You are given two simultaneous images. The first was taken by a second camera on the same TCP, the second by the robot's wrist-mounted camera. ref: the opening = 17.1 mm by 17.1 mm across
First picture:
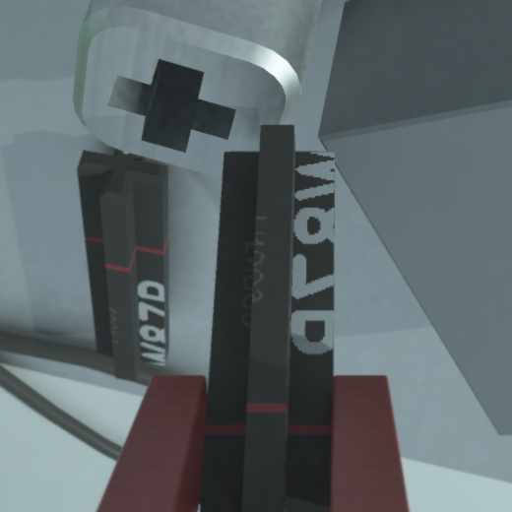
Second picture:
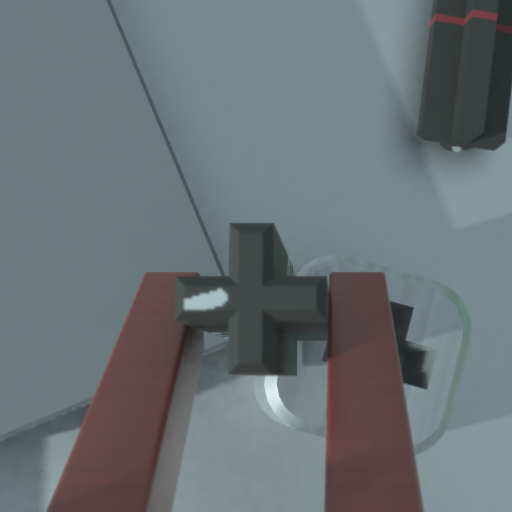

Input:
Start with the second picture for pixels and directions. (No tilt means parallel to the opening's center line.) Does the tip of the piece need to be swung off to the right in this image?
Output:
No.

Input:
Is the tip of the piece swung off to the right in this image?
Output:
Yes.

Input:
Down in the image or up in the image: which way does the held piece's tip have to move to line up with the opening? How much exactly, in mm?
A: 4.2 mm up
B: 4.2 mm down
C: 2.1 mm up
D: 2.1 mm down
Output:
B

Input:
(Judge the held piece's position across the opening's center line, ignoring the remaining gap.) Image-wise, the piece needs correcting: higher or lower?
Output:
Lower

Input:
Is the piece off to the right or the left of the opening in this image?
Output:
The left

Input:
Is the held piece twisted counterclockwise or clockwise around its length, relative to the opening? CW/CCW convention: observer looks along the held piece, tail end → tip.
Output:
Counterclockwise

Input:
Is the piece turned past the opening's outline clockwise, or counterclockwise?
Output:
counterclockwise
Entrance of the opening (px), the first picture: (171, 107)
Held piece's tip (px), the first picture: (280, 156)
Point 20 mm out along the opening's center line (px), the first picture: (138, 223)
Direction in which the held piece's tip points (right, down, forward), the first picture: [0.00, -0.86, 0.51]
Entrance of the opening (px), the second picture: (380, 355)
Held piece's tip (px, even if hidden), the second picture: (282, 326)
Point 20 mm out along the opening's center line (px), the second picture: (404, 352)
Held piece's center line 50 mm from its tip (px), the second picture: (260, 306)
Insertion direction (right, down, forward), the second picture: [-0.14, 0.09, 0.99]
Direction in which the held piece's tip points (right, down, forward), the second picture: [0.00, 0.09, 1.00]
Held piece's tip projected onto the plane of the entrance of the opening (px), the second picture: (281, 327)
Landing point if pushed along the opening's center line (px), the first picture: (283, 140)
